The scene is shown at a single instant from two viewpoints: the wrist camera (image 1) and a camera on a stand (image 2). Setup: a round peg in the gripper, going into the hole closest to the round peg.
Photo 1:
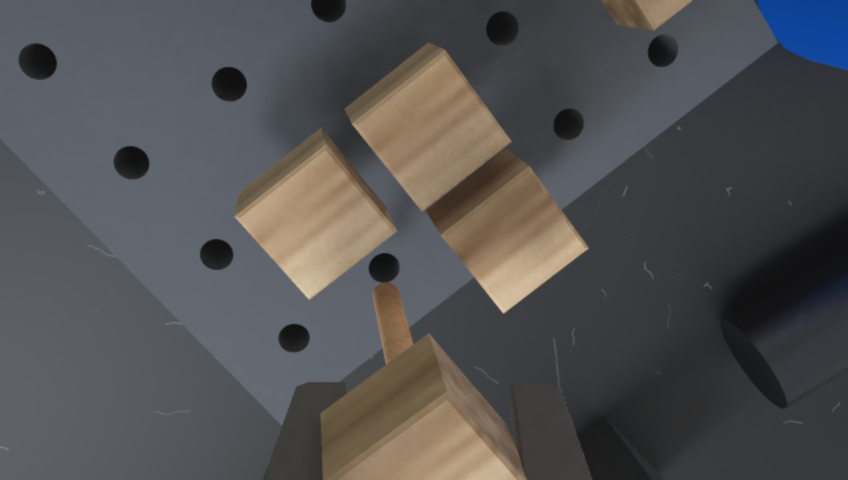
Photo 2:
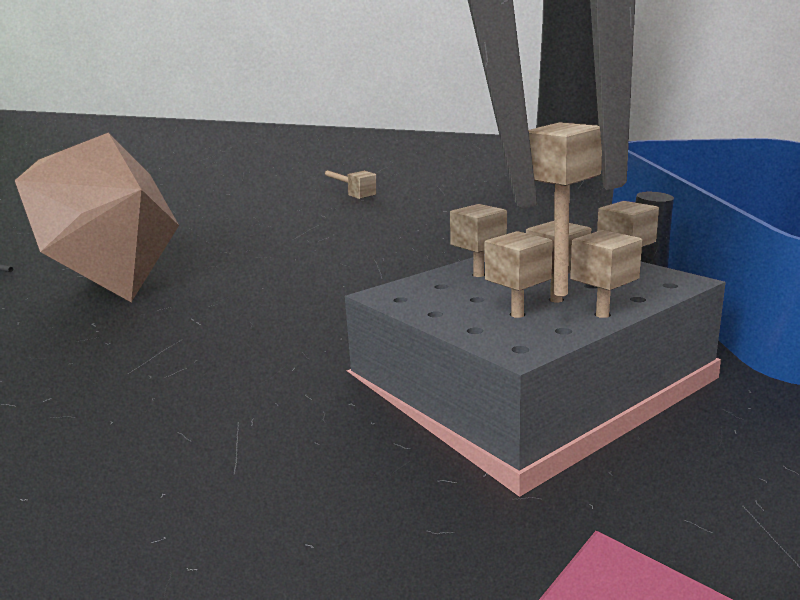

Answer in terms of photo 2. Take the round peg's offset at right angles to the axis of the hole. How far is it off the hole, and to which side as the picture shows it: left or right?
1.2 mm to the left
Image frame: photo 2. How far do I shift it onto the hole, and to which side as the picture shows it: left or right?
1.2 mm to the right
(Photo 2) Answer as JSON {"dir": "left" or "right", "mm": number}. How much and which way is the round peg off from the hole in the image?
{"dir": "left", "mm": 1.2}
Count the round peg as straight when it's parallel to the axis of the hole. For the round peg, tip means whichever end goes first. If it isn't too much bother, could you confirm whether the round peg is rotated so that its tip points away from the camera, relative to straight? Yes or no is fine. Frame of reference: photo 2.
Yes
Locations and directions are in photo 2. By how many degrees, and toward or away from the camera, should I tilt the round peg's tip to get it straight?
2 degrees, toward the camera.
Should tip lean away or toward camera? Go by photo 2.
toward
